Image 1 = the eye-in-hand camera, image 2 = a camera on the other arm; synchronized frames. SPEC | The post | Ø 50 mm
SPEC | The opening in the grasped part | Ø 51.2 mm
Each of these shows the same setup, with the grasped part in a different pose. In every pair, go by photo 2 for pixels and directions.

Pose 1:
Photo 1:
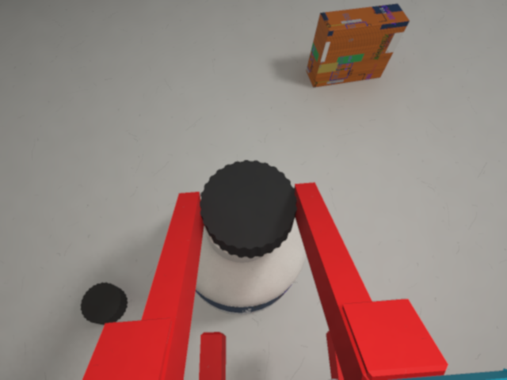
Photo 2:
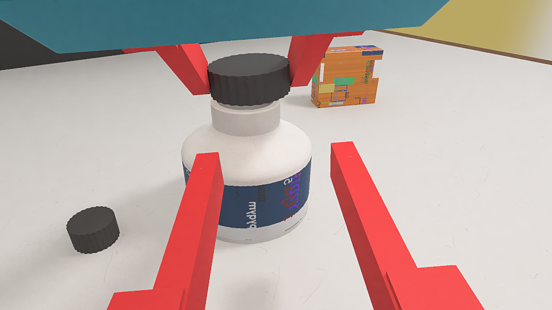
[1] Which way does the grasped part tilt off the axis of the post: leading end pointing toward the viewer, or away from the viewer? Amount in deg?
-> 0 degrees
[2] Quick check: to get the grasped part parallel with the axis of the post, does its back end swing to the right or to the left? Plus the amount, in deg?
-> Right, 4 degrees
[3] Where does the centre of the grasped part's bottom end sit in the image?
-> (250, 90)
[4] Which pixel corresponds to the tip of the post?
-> (245, 99)
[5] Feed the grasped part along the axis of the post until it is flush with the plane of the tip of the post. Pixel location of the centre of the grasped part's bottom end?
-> (251, 99)
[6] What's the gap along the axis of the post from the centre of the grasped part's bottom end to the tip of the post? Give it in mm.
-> 6.4 mm

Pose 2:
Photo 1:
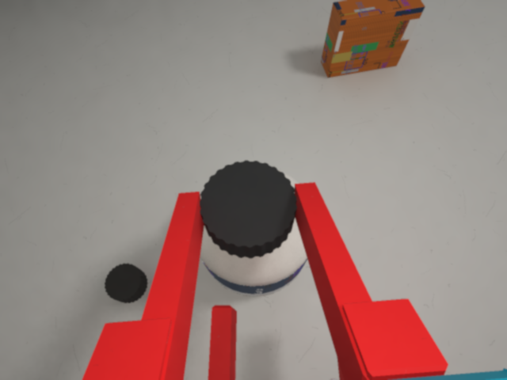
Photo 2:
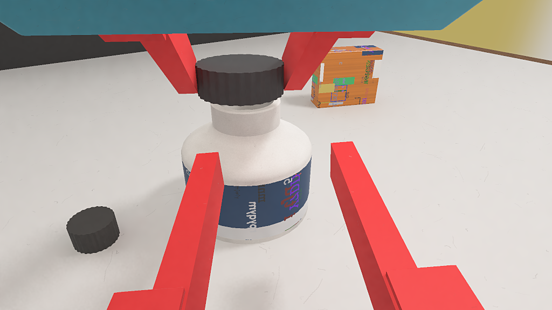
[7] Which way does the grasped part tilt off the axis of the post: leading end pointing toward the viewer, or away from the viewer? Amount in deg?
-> Toward, 3 degrees
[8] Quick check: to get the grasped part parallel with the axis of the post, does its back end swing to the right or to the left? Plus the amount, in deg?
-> 0 degrees
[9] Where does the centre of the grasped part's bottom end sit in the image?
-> (241, 92)
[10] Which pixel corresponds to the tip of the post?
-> (245, 99)
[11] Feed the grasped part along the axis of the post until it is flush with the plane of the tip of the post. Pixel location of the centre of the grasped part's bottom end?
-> (241, 107)
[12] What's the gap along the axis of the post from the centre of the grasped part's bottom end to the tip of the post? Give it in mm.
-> 10.7 mm

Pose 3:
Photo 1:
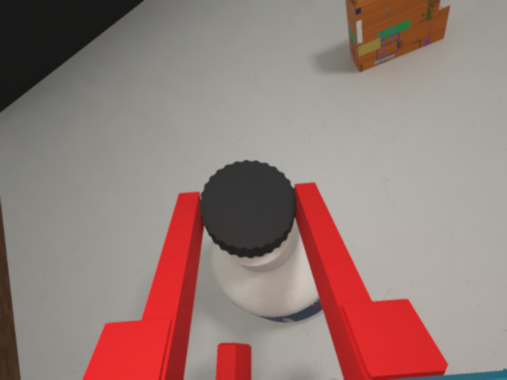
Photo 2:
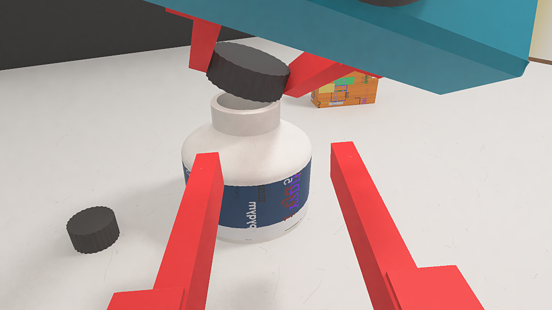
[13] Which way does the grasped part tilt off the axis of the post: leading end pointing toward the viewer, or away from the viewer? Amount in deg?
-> Away, 2 degrees
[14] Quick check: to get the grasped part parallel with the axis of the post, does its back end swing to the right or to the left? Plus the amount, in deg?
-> Left, 18 degrees
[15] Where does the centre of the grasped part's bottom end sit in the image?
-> (244, 83)
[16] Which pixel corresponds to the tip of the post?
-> (245, 99)
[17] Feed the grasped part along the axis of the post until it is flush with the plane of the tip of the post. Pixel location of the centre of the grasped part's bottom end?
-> (245, 96)
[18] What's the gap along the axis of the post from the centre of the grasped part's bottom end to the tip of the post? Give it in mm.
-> 9.7 mm

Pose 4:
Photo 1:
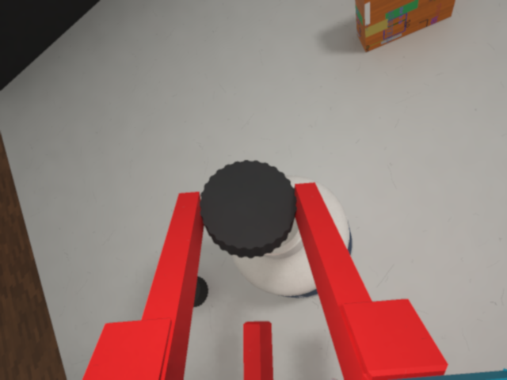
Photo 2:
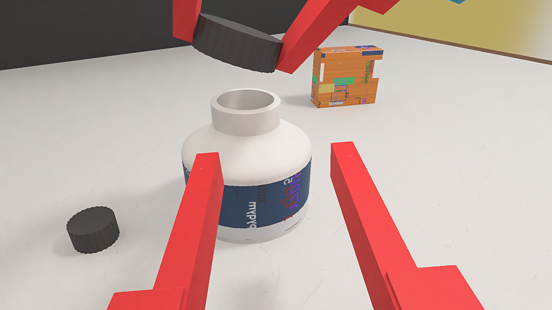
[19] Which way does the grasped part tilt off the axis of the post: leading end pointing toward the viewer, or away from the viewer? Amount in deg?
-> Toward, 5 degrees
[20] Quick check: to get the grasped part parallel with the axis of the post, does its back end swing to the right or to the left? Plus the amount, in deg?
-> Left, 19 degrees
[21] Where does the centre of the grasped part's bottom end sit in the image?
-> (234, 57)
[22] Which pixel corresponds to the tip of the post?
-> (245, 99)
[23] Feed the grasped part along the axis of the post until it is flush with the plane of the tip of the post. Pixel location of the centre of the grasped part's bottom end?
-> (236, 101)
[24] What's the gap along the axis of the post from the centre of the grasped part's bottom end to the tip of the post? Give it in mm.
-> 30.4 mm

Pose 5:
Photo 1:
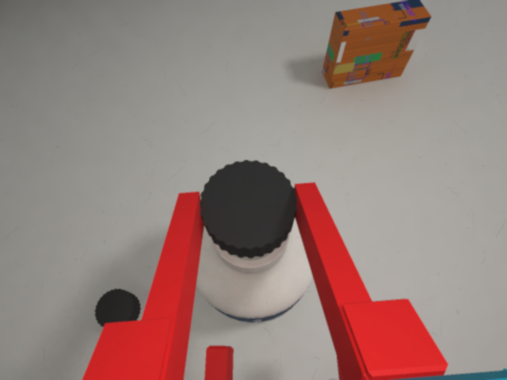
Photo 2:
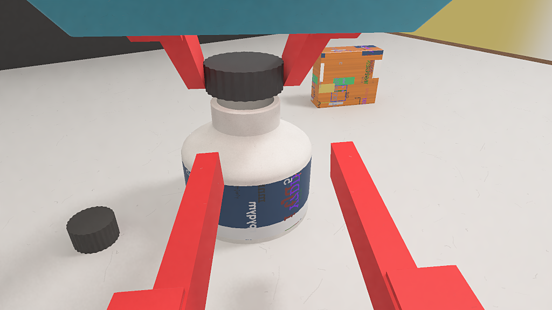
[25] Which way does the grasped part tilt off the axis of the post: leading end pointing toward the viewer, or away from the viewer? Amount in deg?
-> 0 degrees
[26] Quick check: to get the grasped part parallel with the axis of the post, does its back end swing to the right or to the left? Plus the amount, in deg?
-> 0 degrees
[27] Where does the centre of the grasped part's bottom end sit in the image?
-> (244, 87)
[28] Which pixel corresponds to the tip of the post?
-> (245, 99)
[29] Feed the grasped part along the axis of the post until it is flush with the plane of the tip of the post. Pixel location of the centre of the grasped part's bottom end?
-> (245, 95)
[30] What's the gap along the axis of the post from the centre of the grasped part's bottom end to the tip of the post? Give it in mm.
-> 6.0 mm

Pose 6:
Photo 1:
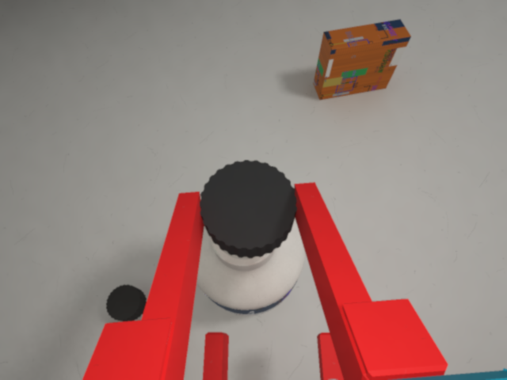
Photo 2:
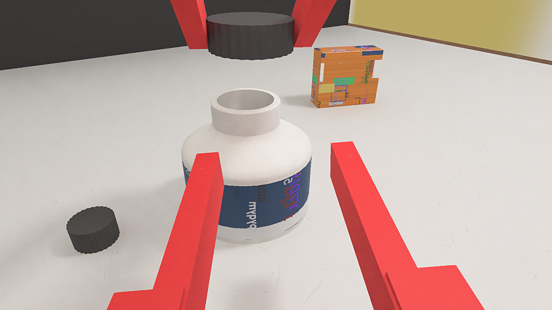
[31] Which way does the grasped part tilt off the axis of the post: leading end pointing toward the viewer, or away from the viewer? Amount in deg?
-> 0 degrees
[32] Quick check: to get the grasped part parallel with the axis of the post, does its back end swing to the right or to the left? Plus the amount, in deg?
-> 0 degrees
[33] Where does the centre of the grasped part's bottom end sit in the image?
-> (251, 49)
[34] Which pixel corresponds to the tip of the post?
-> (245, 99)
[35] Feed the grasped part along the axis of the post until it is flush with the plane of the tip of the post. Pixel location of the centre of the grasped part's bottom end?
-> (252, 99)
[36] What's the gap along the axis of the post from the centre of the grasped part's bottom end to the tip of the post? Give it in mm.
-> 35.2 mm
